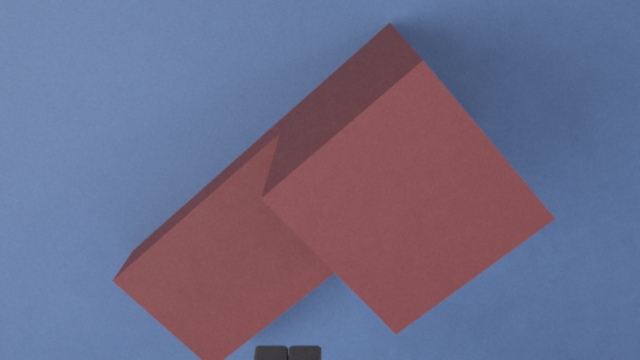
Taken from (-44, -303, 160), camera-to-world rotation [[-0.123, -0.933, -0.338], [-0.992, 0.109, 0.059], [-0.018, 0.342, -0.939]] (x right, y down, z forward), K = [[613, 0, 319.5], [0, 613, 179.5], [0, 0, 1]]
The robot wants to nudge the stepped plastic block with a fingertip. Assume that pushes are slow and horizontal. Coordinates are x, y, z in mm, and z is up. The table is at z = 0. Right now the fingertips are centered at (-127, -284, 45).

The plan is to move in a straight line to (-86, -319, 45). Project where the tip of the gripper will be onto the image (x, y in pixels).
(438, 173)

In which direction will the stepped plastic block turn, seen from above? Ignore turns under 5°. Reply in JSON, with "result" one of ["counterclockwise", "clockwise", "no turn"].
{"result": "counterclockwise"}

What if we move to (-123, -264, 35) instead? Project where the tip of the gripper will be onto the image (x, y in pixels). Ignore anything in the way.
(207, 329)
